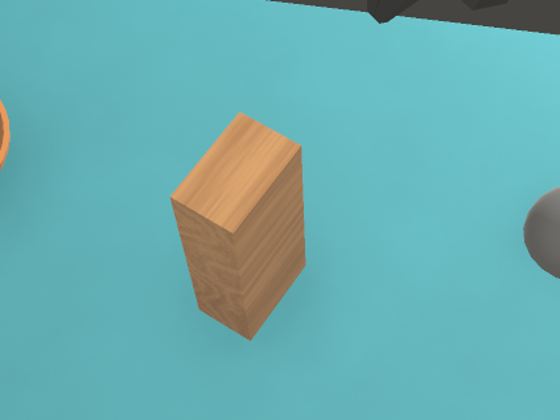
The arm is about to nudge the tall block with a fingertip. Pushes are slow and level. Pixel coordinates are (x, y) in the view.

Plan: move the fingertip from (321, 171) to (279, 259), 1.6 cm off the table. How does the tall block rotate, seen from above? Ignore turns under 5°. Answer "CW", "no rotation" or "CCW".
CW
